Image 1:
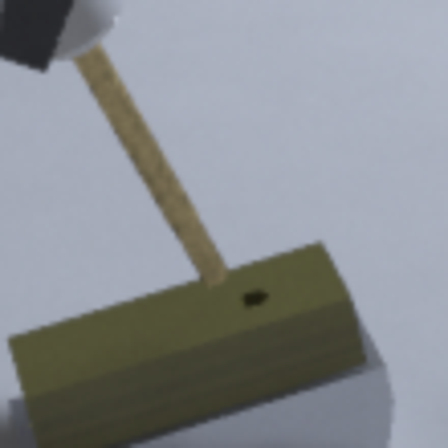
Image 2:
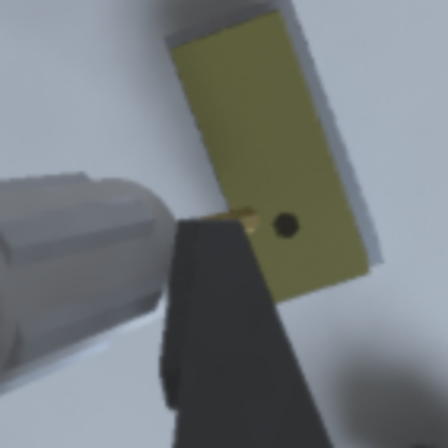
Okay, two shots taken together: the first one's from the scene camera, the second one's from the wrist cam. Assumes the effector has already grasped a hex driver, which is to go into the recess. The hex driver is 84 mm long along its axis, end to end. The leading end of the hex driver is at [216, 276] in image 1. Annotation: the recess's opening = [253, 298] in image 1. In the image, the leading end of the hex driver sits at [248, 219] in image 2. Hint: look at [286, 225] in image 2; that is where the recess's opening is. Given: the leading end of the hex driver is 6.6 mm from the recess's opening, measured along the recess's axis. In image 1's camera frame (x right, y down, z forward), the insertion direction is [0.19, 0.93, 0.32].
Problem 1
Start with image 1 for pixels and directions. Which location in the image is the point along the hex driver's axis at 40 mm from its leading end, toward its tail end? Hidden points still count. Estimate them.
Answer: [82, 44]
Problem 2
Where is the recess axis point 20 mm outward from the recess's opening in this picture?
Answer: [218, 160]
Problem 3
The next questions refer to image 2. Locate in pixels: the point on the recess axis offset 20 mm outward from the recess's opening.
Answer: [280, 263]
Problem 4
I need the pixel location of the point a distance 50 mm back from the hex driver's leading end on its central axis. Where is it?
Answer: [93, 259]
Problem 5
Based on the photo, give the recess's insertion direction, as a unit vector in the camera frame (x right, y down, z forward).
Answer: [0.02, -0.27, 0.96]
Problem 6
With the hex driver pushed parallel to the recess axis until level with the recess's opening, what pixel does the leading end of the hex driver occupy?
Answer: [251, 209]
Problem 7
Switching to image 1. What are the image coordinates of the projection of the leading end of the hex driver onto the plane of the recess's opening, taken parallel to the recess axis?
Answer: [227, 322]
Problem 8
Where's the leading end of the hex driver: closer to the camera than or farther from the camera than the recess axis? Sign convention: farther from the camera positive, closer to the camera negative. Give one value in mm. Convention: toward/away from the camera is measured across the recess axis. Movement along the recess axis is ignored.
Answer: -4
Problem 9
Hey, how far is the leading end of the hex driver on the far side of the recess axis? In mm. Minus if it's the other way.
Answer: -4
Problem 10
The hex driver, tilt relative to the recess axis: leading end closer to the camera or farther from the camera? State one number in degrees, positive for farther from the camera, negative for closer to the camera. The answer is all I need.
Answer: 12
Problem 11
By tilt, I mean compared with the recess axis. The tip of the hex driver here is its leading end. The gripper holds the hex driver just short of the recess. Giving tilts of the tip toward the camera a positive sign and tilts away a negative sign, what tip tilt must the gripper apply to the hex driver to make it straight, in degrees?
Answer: +12°
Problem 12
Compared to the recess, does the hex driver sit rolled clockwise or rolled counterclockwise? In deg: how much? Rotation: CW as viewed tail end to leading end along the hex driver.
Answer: Hard to tell from this view: probably between 24 degrees clockwise and 6 degrees counterclockwise. I'd look again from closer, or from another side.
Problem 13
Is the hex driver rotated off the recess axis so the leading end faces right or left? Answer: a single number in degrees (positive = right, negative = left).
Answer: 13
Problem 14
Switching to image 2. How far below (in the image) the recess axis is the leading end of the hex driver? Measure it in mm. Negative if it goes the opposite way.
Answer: -3
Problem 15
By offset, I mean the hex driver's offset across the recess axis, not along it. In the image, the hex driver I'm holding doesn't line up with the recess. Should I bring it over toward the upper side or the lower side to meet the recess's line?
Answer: lower
